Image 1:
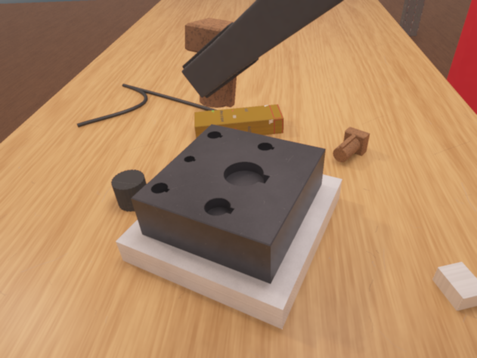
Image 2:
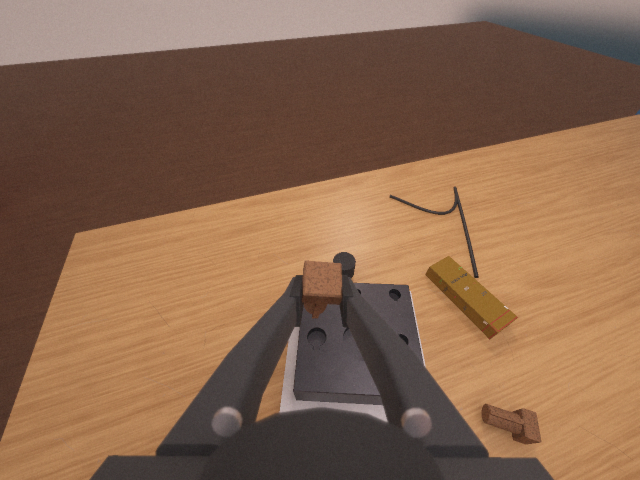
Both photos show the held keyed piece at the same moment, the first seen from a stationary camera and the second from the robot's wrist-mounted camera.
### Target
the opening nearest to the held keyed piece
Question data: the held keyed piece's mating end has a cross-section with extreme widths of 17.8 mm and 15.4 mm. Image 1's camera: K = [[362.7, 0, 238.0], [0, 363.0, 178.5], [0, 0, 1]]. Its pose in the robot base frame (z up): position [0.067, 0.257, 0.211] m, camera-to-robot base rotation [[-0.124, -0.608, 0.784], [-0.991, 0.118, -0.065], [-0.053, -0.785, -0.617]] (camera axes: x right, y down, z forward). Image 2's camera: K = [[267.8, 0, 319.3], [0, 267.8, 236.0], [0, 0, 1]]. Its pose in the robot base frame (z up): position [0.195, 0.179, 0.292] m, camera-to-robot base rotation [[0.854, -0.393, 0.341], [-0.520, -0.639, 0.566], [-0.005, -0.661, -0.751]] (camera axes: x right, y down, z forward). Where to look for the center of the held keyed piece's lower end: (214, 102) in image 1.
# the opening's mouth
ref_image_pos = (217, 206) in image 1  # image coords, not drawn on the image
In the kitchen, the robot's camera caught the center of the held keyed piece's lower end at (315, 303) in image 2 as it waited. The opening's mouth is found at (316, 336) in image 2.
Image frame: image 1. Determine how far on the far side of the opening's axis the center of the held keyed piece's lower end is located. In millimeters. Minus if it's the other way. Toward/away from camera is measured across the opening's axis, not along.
-3.0

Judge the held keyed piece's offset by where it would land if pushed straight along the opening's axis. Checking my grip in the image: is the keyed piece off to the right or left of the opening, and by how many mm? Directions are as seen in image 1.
Right, 4.9 mm

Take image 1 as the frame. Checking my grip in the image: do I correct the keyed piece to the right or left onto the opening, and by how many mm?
Left, 4.9 mm

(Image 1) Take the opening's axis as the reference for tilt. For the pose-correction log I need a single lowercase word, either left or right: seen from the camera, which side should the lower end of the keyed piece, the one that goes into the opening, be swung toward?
right

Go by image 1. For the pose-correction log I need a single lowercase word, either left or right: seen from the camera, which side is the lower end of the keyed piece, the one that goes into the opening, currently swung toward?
left

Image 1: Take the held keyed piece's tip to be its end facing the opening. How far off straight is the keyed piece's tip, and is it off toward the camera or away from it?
5°, toward the camera

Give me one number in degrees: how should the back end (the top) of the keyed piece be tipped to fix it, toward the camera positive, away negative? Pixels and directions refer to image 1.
+5°
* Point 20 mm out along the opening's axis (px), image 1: (214, 181)
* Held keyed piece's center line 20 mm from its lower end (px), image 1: (216, 62)
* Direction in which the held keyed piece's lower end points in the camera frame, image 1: [-0.08, 0.84, 0.54]
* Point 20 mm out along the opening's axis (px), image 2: (316, 327)
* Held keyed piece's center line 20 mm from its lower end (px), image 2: (319, 290)
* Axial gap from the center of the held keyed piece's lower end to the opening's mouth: 72.7 mm
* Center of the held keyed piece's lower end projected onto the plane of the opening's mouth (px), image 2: (316, 343)
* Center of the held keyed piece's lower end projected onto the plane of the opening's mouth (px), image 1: (225, 208)

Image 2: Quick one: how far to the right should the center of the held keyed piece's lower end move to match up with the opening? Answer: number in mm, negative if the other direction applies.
0.4
